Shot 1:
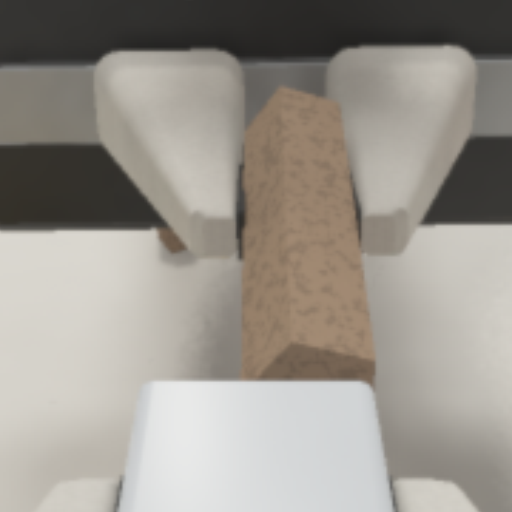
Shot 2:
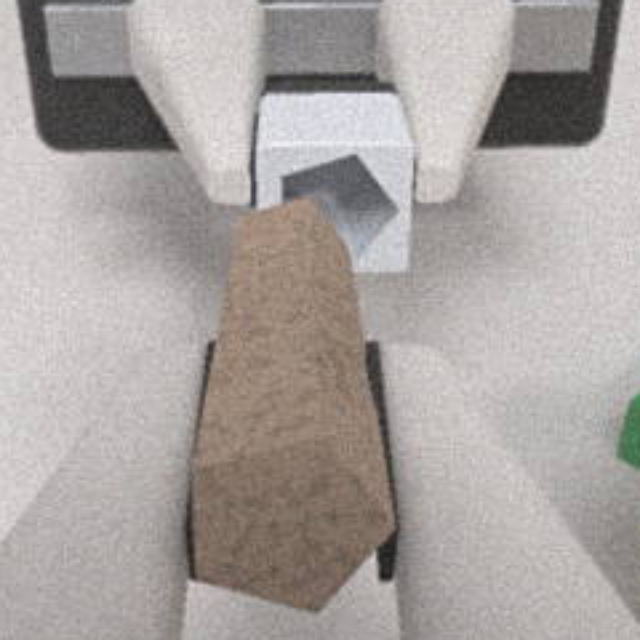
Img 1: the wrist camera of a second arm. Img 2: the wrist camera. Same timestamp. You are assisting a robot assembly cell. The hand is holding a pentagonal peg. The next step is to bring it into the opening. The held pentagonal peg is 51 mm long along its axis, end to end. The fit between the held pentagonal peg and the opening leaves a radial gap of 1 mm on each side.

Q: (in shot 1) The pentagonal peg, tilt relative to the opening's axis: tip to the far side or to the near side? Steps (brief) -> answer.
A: Tip at [313, 393]
50 mm back along its center line: [296, 133]
If it were straight, that would be at [295, 184]
The difference has a component of 51.9 px to the near side
At about 6.69 px/mm, that's 51.9 / 6.69 = 7.8 mm
Its tail end leans asin(7.8 / 50) = 9° that way, so its tip points to the far side
Final answer: Far side
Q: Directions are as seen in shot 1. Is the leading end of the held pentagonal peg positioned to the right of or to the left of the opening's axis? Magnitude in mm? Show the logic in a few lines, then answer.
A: Tip at [313, 393], opening at [256, 465]
Gap along the axis ≈ 10.6 mm
Pushed straight in, it lands at [320, 464]
Its miss has a component of 64.1 px right
Scale that way ≈ 11.28 px/mm
Offset = 64.1 / 11.28 = 5.7 mm
Final answer: Right, 5.7 mm
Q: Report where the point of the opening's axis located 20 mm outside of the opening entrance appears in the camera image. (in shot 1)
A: [256, 341]
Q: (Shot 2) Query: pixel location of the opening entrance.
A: [334, 210]
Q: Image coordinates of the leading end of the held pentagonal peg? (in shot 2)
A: [289, 250]
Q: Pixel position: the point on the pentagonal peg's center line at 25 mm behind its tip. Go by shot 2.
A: [287, 346]
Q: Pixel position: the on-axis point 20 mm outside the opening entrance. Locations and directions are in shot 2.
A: [341, 294]
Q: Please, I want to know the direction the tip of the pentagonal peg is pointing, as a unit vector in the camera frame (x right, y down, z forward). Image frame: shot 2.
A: [0.00, -0.31, 0.95]
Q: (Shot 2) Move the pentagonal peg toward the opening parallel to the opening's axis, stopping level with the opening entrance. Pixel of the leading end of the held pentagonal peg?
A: [290, 210]
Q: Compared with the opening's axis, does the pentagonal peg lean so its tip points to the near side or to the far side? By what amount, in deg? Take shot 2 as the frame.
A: Far side, 9°
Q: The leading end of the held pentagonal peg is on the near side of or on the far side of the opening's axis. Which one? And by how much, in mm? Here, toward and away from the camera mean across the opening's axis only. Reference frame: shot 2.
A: Near side, 0.3 mm
